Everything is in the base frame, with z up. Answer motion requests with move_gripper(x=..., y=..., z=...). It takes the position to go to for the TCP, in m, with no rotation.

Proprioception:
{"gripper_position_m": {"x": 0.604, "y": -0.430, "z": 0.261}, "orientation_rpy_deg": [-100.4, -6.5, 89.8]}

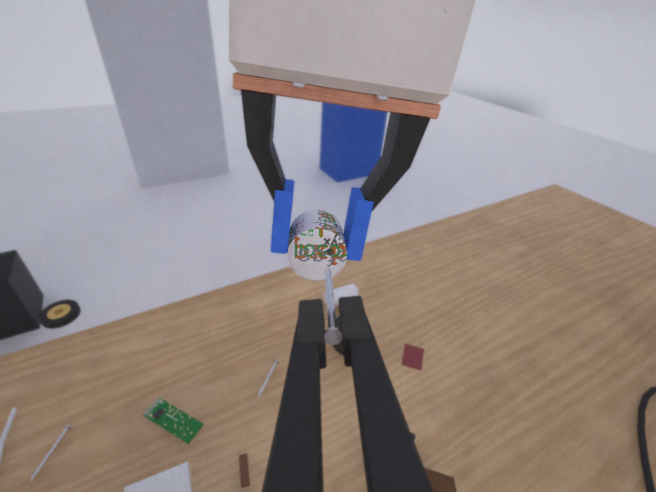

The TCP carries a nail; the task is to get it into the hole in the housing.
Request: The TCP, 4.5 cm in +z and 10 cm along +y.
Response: move_gripper(x=0.604, y=-0.330, z=0.306)
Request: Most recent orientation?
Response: [-100.4, -6.5, 89.8]
